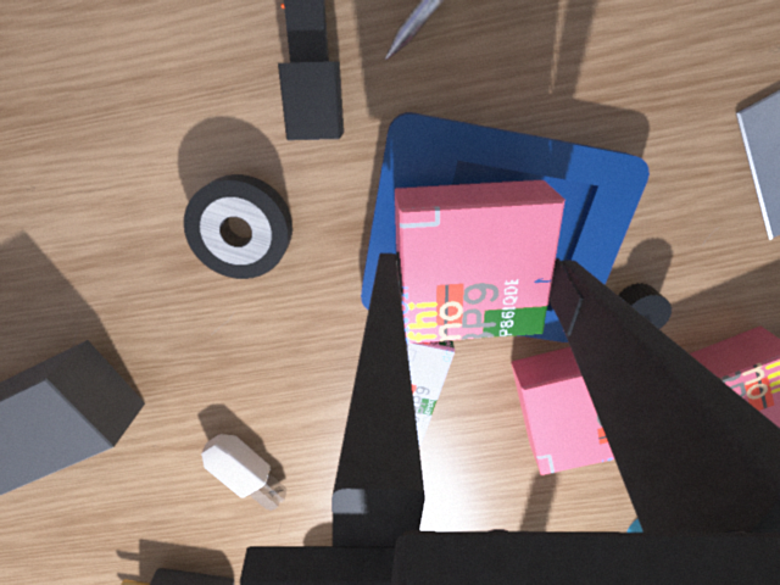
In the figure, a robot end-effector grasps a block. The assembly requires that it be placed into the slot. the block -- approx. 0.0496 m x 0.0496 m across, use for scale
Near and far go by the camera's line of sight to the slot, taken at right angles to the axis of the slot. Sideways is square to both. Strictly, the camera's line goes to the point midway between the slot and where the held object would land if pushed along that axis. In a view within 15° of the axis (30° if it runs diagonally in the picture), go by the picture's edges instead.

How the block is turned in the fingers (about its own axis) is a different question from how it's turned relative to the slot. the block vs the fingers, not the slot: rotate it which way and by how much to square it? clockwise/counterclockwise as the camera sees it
clockwise, 5°
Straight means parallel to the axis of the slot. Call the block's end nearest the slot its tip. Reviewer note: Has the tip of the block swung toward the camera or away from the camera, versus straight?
The tip has swung 6° toward the camera.
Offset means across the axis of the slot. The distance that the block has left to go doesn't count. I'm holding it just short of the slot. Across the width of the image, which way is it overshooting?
To the left.
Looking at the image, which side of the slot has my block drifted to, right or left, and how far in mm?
Left, 15 mm
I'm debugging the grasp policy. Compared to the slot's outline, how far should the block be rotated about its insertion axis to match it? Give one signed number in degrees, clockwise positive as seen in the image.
12°
